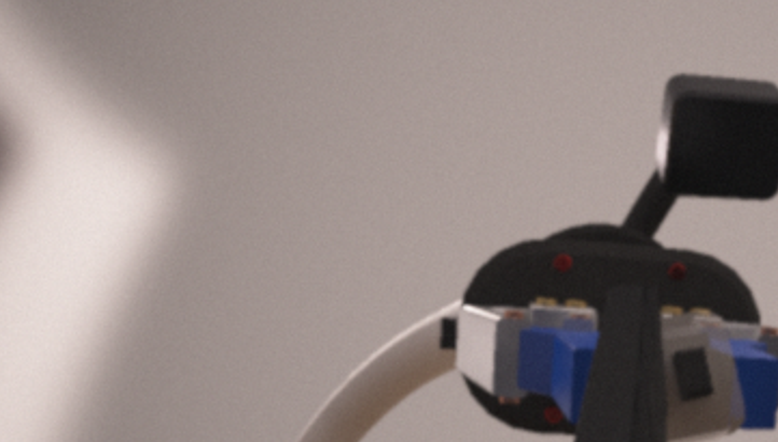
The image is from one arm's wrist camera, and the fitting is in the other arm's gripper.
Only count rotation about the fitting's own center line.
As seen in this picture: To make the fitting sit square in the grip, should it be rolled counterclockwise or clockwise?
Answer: clockwise
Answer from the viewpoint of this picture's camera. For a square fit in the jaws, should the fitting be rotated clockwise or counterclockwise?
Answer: clockwise
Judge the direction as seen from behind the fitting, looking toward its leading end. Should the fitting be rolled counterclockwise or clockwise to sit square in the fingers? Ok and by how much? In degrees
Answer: counterclockwise, 12°
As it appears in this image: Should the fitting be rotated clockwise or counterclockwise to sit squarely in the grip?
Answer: clockwise
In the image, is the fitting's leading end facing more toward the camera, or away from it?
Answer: toward
